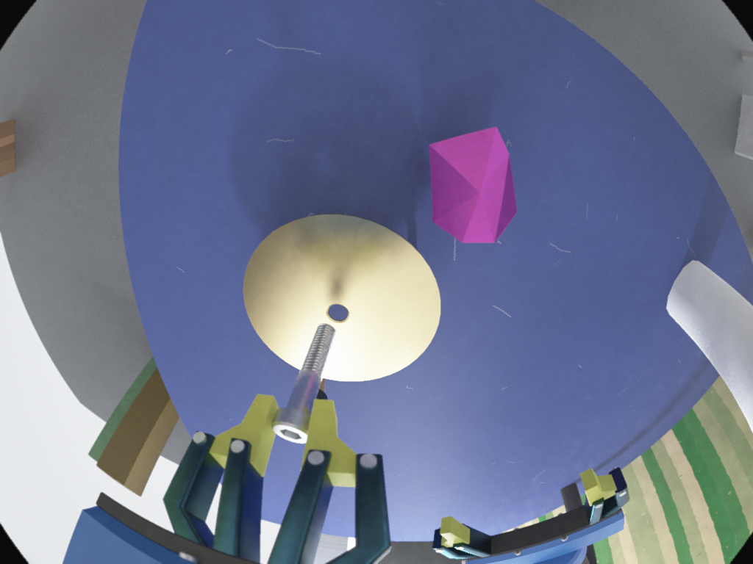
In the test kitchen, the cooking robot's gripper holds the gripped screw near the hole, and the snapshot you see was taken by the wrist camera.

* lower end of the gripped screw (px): (326, 330)
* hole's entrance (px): (337, 313)
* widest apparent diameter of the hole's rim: 21 px
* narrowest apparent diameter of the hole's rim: 16 px
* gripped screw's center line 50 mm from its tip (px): (295, 421)
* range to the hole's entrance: 14.2 cm
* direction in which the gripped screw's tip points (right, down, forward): [0.11, -0.56, 0.82]
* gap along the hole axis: 11.8 mm
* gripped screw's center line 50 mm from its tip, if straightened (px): (302, 418)
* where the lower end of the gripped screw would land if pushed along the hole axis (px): (331, 315)
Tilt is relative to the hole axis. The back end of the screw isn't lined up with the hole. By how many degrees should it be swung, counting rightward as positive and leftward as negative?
+3°
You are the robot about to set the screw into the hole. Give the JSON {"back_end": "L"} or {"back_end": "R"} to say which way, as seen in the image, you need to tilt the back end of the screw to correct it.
{"back_end": "R"}
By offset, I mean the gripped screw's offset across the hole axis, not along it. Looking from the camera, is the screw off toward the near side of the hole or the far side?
Far side
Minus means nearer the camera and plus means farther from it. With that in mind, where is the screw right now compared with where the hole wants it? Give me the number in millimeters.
+2.3 mm
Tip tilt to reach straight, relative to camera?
5° away from the camera.
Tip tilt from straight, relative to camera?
5° toward the camera.
